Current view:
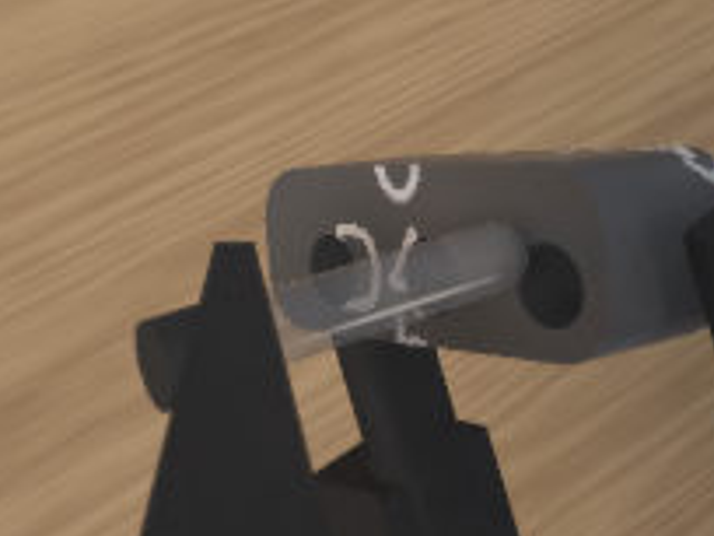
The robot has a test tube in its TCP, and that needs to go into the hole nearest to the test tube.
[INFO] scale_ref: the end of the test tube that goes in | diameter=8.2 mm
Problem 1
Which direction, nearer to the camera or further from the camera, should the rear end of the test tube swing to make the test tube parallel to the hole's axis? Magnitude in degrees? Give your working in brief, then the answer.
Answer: Tip at (520, 248)
30 mm back along its center line: (310, 315)
If it were straight, that would be at (333, 280)
The difference has a component of 36.0 px further from the camera
At about 5.58 px/mm, that's 36.0 / 5.58 = 6.5 mm
Its rear end leans asin(6.5 / 30) = 13° that way, so its tip points nearer to the camera
Answer: 13 deg nearer

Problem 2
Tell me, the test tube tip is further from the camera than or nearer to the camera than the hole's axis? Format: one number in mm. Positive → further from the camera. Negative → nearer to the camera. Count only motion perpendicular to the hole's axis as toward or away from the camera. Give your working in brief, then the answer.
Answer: Tip at (520, 248), hole at (549, 285)
Gap along the axis ≈ 0.3 mm
Pushed straight in, it lands at (521, 247)
Its miss has a component of 17.6 px further from the camera
Scale that way ≈ 6.15 px/mm
Offset = 17.6 / 6.15 = 2.9 mm
Answer: +2.9

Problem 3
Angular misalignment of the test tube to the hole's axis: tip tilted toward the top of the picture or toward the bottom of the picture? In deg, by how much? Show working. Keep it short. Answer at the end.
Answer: Tip at (520, 248)
30 mm back along its center line: (310, 315)
If it were straight, that would be at (333, 280)
The difference has a component of 29.8 px toward the bottom of the picture
At about 9.28 px/mm, that's 29.8 / 9.28 = 3.2 mm
Its rear end leans asin(3.2 / 30) = 6° that way, so its tip points toward the top of the picture
Answer: 6 deg up

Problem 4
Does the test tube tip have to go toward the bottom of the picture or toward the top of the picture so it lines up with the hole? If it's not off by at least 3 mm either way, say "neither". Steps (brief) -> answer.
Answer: Tip at (520, 248), hole at (549, 285)
Gap along the axis ≈ 0.3 mm
Pushed straight in, it lands at (521, 247)
Its miss has a component of 42.3 px toward the top of the picture
Scale that way ≈ 8.49 px/mm
Offset = 42.3 / 8.49 = 5.0 mm
Answer: Down

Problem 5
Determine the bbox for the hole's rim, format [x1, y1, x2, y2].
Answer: [516, 242, 583, 329]

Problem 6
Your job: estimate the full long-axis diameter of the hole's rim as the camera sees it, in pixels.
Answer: 89

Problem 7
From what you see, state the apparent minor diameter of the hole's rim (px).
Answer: 64

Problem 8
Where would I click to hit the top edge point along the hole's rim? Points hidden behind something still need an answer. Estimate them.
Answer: (538, 242)

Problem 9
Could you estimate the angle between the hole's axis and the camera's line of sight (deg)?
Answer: 42

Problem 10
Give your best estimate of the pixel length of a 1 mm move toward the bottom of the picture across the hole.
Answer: 8.6

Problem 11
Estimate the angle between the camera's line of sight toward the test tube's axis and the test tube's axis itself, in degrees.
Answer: 55

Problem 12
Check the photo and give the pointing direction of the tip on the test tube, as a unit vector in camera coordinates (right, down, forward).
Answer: [0.89, -0.16, 0.43]

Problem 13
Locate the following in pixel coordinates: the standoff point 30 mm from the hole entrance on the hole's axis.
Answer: (362, 323)

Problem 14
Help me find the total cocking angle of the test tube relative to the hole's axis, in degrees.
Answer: 14
